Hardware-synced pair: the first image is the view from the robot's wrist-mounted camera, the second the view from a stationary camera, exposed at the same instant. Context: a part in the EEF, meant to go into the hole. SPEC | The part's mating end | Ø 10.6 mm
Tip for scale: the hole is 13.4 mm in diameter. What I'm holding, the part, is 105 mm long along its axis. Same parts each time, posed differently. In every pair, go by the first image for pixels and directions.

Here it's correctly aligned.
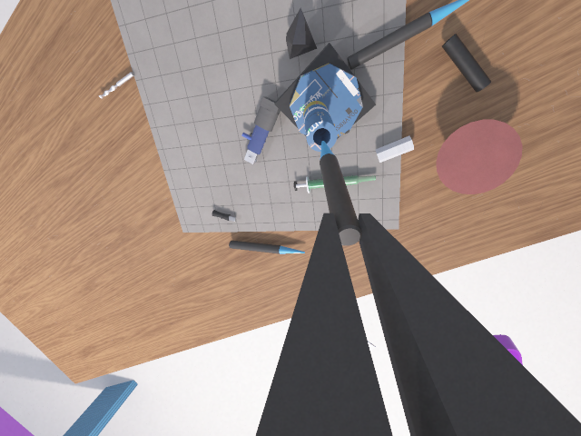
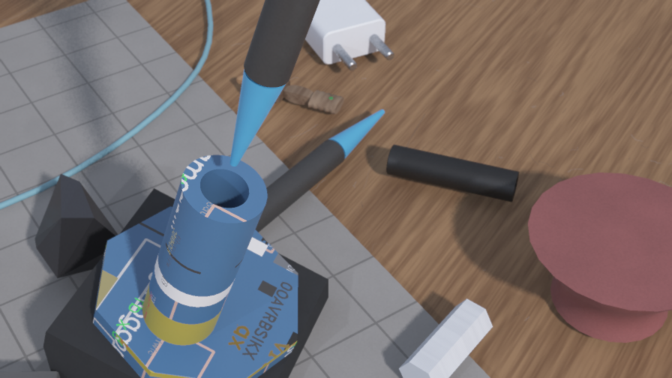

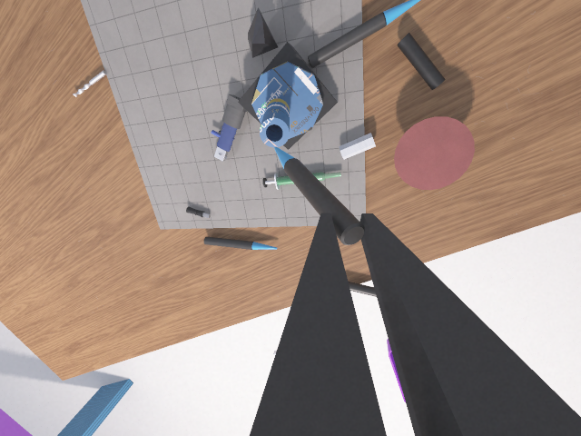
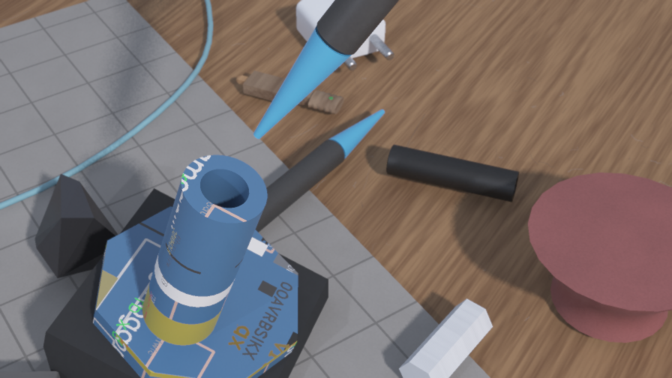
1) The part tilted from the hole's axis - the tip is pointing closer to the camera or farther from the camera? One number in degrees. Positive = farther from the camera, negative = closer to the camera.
+5

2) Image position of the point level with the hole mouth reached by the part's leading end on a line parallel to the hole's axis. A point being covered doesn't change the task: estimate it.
[277, 136]

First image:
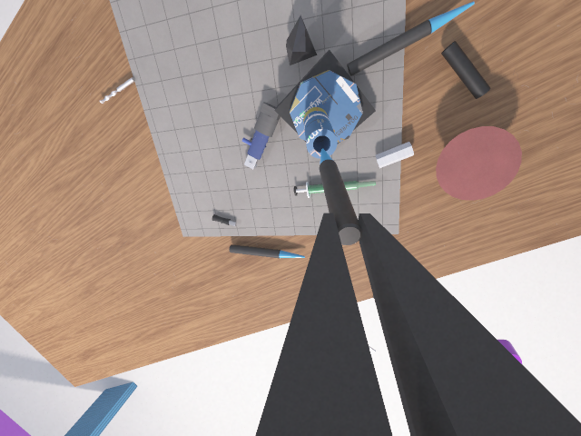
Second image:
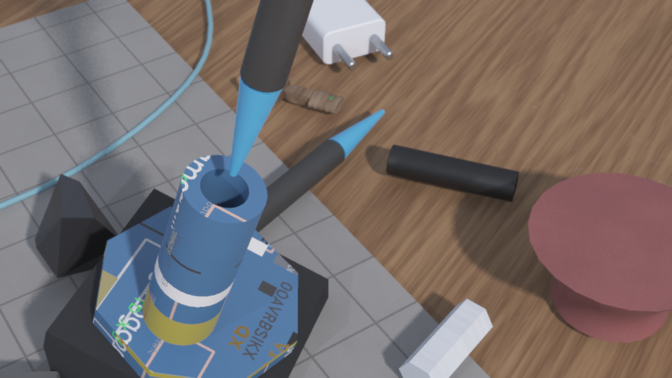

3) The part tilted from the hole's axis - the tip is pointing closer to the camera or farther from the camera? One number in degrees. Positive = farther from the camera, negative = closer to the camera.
+3

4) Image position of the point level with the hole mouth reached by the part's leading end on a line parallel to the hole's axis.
[321, 146]

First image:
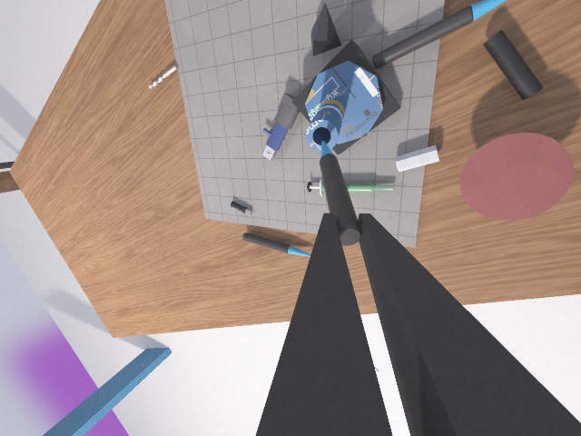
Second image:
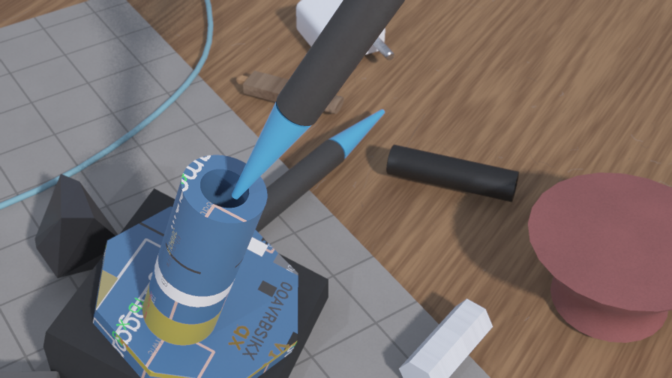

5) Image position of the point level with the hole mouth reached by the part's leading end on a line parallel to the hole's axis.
[323, 141]
